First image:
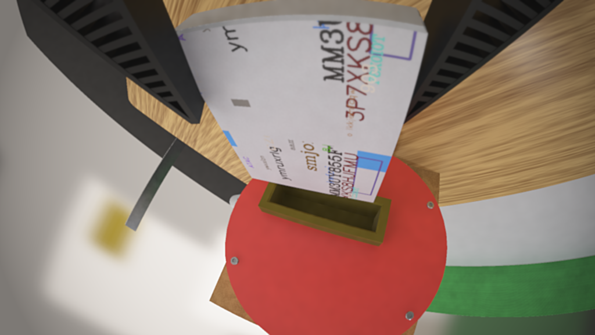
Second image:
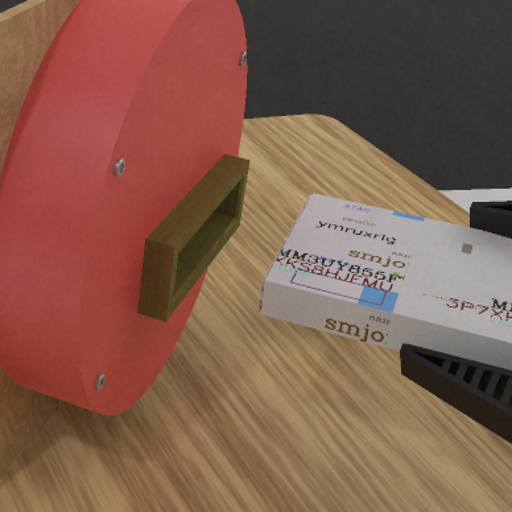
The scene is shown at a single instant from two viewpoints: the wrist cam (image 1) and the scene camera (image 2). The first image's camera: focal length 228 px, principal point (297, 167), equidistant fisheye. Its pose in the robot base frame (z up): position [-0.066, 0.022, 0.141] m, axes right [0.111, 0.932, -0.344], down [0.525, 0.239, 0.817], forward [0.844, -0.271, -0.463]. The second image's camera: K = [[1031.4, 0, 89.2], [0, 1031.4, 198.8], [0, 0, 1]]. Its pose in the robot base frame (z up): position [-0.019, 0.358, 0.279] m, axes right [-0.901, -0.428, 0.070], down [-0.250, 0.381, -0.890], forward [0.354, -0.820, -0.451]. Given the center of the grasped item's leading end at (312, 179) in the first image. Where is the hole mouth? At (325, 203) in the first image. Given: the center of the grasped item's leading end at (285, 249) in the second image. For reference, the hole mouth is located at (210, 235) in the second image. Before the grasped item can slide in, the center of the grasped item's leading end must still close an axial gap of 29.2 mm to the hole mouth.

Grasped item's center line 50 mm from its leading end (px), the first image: (302, 121)
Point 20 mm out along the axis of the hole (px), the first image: (324, 191)
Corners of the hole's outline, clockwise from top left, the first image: (279, 177), (381, 205), (376, 231), (268, 200)
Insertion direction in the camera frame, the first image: [0.11, 0.52, 0.84]
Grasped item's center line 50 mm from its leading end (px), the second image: (413, 280)
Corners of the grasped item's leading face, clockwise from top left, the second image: (309, 195), (306, 222), (258, 310), (262, 281)
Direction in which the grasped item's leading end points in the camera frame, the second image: [-0.91, -0.22, 0.35]
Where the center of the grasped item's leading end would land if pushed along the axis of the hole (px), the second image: (216, 230)
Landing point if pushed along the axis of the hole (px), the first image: (315, 199)

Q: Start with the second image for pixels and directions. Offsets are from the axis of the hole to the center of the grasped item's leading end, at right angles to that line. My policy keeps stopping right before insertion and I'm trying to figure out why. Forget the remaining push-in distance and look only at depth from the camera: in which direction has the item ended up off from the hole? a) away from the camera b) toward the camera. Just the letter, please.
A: a

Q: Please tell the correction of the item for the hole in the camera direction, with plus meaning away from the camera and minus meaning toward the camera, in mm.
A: -7 mm

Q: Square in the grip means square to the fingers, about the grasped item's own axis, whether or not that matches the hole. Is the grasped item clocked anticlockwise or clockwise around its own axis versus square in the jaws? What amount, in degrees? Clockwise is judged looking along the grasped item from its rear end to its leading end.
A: Clockwise, 16°

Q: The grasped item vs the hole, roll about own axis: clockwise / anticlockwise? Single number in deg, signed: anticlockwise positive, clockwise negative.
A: 4

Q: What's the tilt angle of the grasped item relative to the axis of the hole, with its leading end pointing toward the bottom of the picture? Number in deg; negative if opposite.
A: 2

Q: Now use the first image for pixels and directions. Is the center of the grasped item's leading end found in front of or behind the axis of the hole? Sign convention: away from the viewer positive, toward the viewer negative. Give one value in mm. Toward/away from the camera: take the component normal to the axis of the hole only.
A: 4

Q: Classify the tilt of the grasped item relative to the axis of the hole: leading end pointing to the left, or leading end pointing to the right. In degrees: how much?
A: Right, 2°

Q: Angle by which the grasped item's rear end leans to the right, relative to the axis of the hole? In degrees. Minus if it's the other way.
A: -2
